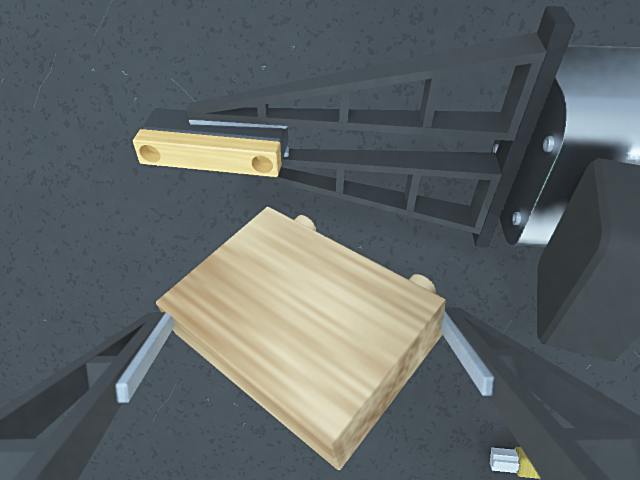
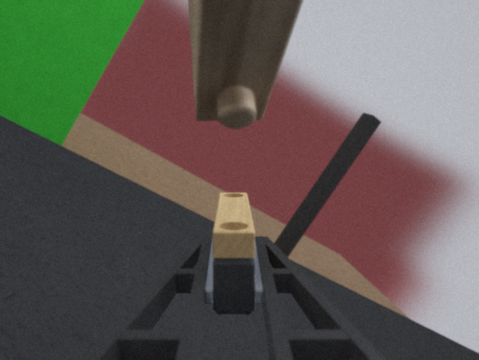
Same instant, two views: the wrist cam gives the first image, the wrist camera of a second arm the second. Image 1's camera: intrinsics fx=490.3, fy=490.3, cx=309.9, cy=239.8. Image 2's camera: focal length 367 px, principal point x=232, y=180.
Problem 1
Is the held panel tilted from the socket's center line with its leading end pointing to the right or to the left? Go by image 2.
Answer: right

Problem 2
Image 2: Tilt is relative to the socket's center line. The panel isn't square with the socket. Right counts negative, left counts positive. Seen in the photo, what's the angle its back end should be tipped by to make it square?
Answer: -6.2°

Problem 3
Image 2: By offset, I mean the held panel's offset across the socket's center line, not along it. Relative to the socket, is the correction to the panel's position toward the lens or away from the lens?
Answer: Away from the lens

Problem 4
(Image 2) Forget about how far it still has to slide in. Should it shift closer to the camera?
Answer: No

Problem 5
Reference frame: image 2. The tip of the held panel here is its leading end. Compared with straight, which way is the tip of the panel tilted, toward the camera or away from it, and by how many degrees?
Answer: Toward the camera, 32.0°

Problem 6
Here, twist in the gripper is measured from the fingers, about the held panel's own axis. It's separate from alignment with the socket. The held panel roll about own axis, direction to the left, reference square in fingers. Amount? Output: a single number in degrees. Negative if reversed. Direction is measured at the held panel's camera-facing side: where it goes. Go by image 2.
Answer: -11.9

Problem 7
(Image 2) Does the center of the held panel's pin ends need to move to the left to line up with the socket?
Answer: yes

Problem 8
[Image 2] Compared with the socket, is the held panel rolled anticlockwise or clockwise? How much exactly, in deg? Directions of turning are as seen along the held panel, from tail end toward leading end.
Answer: 8.3° anticlockwise
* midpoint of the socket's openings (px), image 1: x=205, y=159
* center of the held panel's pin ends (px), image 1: x=361, y=251
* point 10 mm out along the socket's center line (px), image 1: x=197, y=176
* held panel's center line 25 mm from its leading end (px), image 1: x=307, y=308
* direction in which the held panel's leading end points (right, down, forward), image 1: [0.65, -0.62, 0.44]
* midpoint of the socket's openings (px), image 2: x=233, y=207
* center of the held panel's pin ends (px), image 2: x=256, y=42
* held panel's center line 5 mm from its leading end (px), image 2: x=252, y=18
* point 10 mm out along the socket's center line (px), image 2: x=233, y=178
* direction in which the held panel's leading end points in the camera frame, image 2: [0.10, 0.92, -0.39]
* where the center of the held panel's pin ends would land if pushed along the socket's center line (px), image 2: x=253, y=290
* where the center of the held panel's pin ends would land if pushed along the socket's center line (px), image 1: x=370, y=167

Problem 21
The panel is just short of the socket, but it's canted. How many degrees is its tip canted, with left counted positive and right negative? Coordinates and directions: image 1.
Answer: -29.0°

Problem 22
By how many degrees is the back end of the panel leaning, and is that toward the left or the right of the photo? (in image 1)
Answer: 29.0°, toward the left.
